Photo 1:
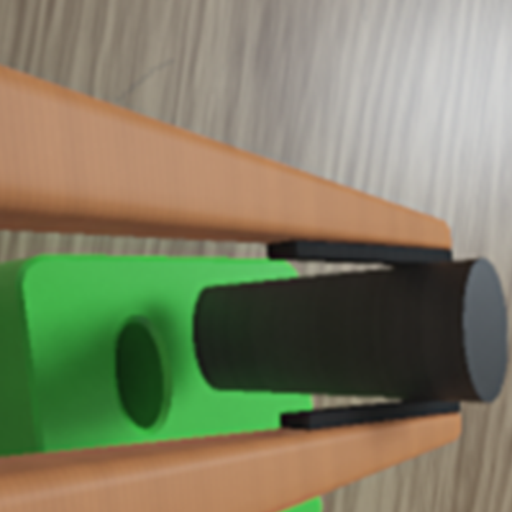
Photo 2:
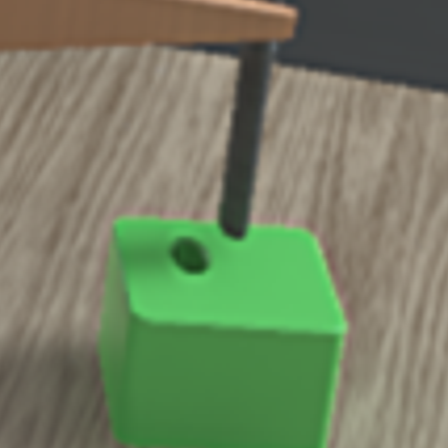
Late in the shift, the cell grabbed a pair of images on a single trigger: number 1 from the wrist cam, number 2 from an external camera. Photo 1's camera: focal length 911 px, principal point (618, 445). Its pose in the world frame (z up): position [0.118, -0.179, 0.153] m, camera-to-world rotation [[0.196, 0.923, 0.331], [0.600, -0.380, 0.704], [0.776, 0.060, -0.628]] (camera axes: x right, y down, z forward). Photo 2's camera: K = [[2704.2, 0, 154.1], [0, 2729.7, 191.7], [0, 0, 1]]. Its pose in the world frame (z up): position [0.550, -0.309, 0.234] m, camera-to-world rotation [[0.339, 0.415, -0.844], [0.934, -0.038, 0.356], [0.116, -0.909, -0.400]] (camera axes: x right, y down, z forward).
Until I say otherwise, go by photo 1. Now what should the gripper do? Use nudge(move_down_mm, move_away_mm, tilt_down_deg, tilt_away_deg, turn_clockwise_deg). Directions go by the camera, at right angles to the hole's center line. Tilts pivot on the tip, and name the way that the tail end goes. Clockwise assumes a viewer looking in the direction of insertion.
nudge(5.0, -7.6, 0, 0, -1)
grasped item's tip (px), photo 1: (213, 338)
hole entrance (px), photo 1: (142, 375)
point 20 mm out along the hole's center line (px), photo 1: (216, 377)
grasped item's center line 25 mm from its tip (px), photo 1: (317, 335)
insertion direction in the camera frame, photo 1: [-0.78, -0.06, 0.63]
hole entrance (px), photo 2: (190, 255)
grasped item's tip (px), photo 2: (233, 224)
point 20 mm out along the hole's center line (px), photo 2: (203, 154)
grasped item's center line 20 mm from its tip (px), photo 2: (247, 123)
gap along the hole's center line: 4.8 mm
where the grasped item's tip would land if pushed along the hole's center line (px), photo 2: (229, 247)
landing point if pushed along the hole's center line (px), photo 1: (196, 339)
